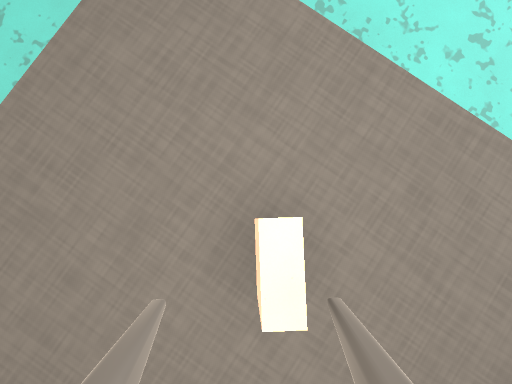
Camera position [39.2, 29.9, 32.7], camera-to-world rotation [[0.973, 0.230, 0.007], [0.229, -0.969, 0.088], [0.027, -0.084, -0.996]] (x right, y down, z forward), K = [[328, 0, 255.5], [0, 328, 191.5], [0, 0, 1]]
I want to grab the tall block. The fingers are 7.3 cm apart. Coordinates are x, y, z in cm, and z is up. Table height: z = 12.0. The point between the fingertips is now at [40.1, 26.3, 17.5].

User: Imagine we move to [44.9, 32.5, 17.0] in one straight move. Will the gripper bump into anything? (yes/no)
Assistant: yes

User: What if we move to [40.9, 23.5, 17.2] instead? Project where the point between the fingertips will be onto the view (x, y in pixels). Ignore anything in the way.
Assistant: [251, 365]

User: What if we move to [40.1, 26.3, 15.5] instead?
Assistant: [247, 292]

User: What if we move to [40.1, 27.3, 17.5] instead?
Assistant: [252, 279]

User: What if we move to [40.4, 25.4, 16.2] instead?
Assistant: [249, 313]

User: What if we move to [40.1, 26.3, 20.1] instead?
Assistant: [247, 320]

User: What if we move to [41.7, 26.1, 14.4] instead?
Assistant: [274, 298]

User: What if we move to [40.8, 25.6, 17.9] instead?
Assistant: [260, 323]

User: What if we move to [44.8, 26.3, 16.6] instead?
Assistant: [342, 319]
